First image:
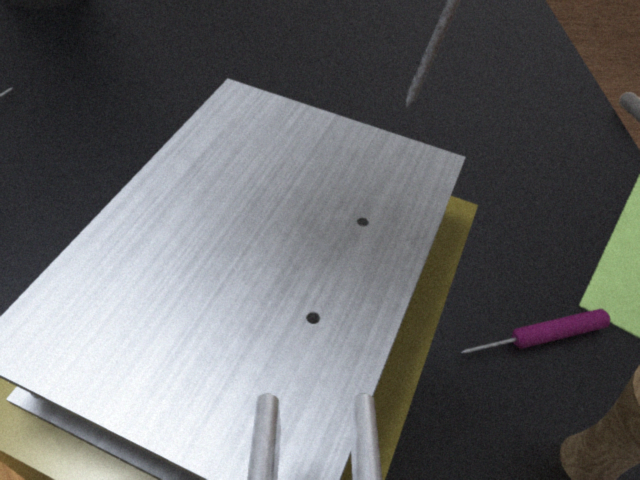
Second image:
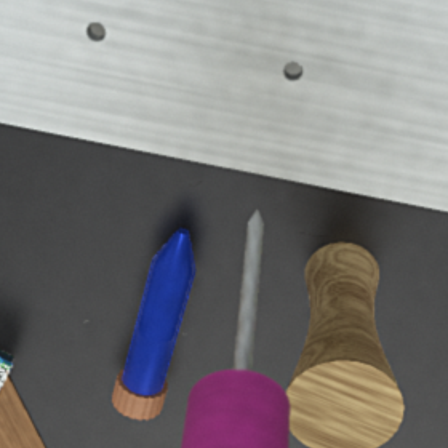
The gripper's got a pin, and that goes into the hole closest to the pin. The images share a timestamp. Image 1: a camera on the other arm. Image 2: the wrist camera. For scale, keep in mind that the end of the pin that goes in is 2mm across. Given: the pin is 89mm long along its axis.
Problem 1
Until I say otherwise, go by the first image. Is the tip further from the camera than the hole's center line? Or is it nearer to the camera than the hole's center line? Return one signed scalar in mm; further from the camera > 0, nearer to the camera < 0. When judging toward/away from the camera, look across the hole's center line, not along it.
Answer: -3.1
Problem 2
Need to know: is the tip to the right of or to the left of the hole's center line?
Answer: right
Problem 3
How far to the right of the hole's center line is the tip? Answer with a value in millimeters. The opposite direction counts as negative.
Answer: 4.1
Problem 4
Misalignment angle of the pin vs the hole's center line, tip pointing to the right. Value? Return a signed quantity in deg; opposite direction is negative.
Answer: -9.0
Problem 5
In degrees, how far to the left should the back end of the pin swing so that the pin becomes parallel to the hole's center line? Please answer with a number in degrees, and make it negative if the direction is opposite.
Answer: 9.0
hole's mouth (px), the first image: (362, 221)
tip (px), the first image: (406, 107)
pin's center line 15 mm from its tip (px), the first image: (436, 39)
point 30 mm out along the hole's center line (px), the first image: (381, 130)
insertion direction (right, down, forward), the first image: [-0.07, 0.62, 0.78]
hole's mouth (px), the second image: (292, 71)
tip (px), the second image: (257, 210)
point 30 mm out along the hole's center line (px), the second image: (285, 151)
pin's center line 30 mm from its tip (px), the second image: (241, 379)
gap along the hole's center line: 39.2 mm
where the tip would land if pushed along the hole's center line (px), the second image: (272, 96)
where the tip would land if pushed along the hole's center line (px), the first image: (376, 234)
